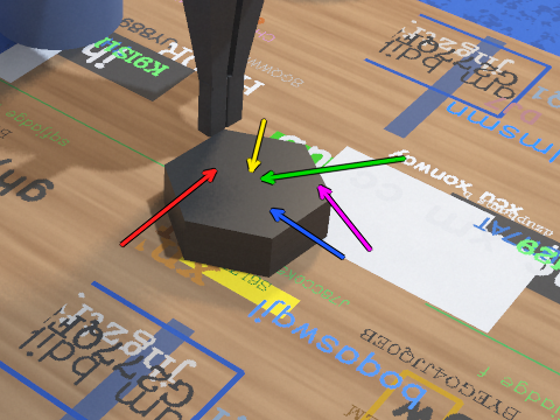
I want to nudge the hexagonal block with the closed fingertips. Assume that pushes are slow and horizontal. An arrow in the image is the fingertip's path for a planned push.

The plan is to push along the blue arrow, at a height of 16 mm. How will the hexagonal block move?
It slides along with almost no turn.
